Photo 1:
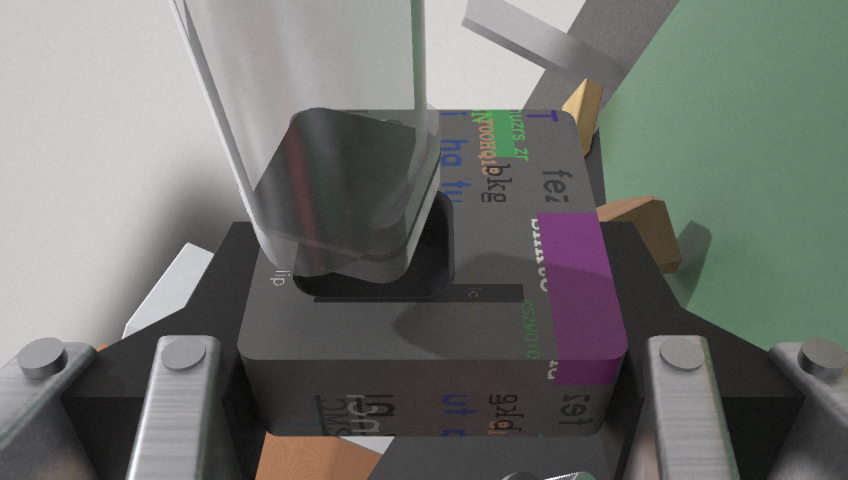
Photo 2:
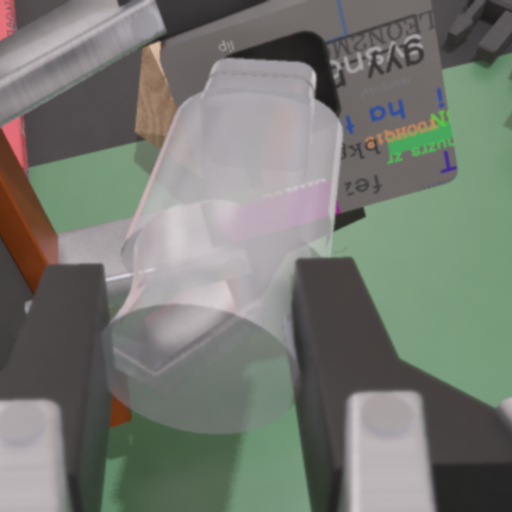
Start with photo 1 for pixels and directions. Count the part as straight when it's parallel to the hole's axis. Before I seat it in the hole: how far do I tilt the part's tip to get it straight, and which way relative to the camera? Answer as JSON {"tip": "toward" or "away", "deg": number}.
{"tip": "toward", "deg": 11}

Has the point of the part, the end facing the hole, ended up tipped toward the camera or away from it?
Away from it

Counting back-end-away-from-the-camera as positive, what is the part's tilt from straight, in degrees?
-11 degrees

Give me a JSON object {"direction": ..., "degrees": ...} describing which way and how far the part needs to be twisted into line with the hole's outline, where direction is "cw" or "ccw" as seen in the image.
{"direction": "ccw", "degrees": 17}

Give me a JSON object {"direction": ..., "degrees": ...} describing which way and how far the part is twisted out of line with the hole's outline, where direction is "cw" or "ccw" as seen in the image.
{"direction": "cw", "degrees": 17}

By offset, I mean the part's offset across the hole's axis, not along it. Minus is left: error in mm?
-2.6 mm

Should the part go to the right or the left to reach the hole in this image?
The right

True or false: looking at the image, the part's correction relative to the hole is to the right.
True

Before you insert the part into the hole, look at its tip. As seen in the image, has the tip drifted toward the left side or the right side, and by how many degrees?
The right side, 2 degrees

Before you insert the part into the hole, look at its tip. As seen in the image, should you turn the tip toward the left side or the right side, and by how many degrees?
The left side, 2 degrees

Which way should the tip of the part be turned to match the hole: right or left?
Left

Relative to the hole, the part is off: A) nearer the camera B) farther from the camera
A

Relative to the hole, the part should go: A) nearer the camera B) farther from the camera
B

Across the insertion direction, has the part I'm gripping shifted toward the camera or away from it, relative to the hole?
It has shifted toward the camera.
